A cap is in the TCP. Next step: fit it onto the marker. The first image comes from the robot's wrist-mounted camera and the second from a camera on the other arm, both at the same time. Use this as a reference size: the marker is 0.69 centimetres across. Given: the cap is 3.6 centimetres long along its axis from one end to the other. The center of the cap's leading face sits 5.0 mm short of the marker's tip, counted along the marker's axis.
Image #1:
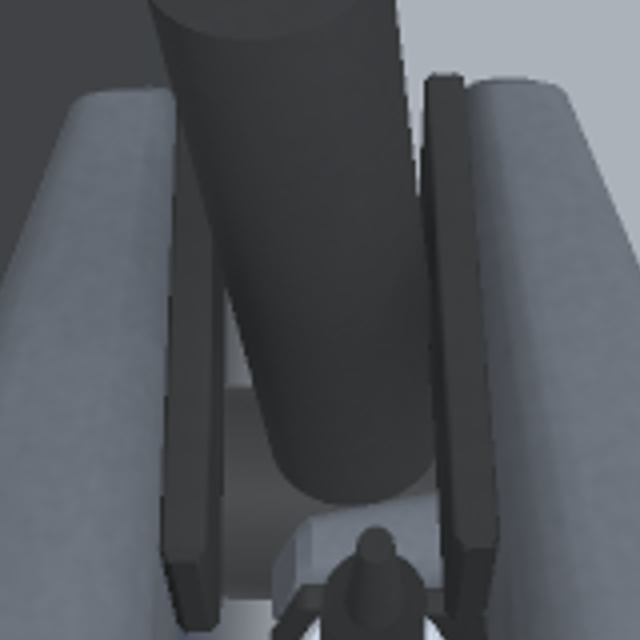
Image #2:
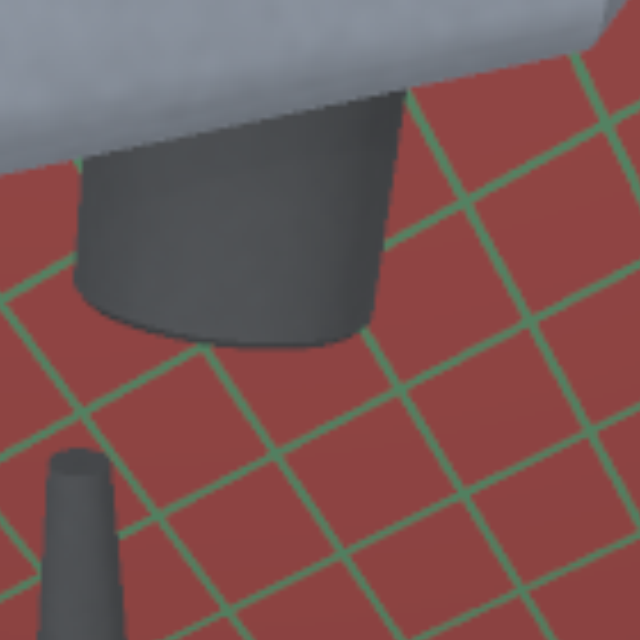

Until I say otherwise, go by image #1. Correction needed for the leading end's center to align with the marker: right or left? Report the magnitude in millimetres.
1 mm right
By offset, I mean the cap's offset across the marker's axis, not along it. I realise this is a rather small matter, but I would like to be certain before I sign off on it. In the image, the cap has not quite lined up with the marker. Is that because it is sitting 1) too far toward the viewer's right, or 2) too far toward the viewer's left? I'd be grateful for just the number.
2
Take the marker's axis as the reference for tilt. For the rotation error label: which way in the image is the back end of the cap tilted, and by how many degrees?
Left, 6°
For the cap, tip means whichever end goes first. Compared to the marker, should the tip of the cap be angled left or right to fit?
Left.
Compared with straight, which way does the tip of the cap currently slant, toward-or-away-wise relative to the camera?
Toward the camera
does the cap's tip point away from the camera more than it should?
no
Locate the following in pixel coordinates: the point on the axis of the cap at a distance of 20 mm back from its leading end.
[314, 205]
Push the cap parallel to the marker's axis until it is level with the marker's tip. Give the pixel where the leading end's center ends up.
[357, 465]
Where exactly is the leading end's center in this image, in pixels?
[357, 427]
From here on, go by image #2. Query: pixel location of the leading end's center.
[222, 305]
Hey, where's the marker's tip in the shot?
[79, 462]
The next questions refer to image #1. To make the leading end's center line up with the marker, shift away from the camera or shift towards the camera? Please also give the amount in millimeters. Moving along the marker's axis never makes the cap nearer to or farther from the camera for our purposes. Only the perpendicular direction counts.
5 mm towards
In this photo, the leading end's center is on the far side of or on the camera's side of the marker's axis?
far side
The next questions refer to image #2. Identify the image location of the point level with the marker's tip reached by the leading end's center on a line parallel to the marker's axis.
[218, 450]
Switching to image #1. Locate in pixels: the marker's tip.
[375, 544]
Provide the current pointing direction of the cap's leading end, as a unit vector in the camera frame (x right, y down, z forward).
[0.05, 0.66, 0.75]
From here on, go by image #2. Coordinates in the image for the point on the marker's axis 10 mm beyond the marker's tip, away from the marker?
[74, 151]
